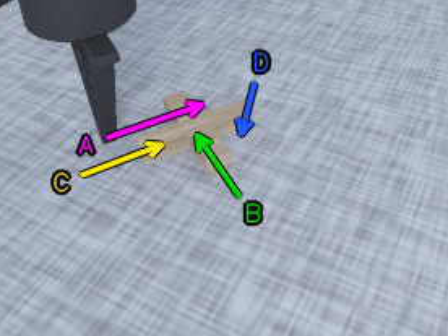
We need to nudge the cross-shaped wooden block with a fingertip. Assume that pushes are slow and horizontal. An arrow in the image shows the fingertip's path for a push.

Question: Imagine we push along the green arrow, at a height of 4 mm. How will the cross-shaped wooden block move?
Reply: It slides along with almost no turn.
